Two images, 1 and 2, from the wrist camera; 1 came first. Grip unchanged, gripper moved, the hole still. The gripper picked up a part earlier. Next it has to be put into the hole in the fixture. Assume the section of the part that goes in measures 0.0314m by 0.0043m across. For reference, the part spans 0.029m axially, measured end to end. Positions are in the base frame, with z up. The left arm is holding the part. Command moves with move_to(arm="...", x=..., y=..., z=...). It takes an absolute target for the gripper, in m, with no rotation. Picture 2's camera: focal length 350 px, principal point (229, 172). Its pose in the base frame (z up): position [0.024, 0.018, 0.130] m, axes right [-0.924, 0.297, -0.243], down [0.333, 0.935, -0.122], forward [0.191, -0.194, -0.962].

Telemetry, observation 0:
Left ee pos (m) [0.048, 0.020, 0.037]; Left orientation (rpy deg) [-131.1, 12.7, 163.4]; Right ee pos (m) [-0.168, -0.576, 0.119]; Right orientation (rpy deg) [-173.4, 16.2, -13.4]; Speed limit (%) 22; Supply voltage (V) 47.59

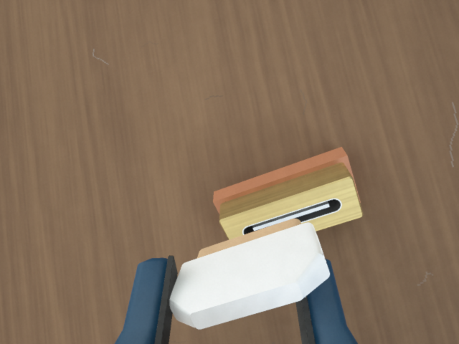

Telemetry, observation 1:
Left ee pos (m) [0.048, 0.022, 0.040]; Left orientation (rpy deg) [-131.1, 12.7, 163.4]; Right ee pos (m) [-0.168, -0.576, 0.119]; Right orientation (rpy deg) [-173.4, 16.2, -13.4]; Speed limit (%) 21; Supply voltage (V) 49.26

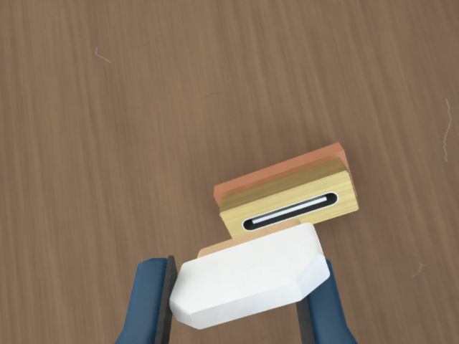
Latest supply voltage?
49.26 V

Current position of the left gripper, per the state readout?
[0.048, 0.022, 0.040]

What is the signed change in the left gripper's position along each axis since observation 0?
[0.000, 0.002, 0.003]
